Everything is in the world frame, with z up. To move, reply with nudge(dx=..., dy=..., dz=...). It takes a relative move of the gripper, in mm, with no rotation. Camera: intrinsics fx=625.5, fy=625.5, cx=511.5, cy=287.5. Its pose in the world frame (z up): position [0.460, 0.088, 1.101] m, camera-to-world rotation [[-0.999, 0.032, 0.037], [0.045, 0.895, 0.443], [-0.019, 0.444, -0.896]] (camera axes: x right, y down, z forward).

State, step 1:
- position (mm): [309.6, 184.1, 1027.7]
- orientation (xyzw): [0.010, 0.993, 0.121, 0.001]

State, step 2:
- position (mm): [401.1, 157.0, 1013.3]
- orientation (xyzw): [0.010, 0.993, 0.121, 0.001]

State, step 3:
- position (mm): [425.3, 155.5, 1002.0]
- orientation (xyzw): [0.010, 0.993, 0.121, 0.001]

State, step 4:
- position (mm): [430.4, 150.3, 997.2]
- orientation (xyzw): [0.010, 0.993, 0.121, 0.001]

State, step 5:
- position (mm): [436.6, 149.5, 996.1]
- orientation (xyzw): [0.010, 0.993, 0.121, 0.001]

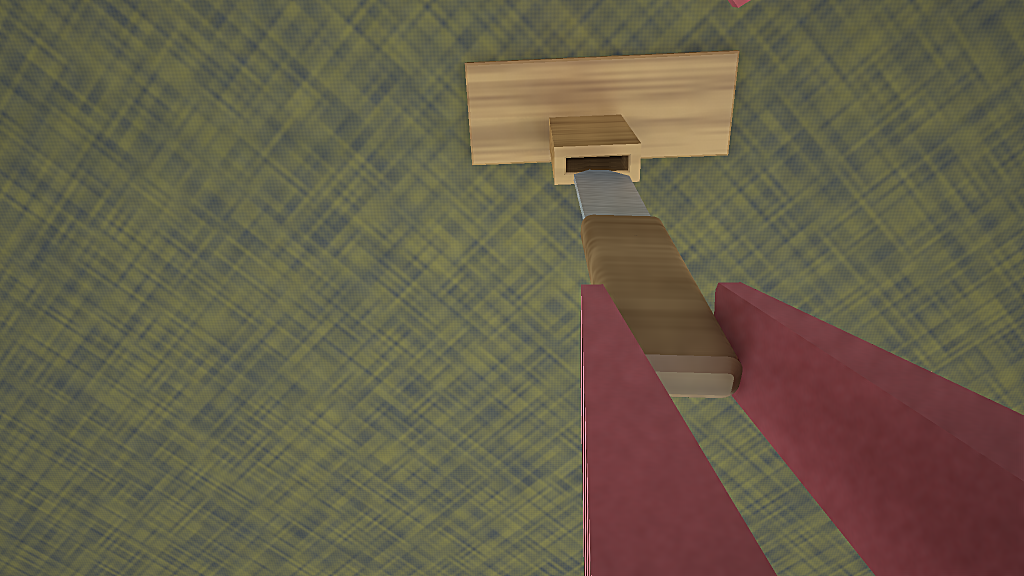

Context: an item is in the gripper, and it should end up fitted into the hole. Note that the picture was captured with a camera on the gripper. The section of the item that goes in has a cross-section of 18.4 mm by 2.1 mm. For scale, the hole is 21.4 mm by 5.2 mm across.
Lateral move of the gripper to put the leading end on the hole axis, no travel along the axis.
nudge(dx=0.5, dy=-2.3, dz=0.0)
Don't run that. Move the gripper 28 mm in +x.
nudge(dx=28.0, dy=0.0, dz=0.0)
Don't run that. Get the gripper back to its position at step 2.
nudge(dx=-35.5, dy=7.5, dz=17.2)
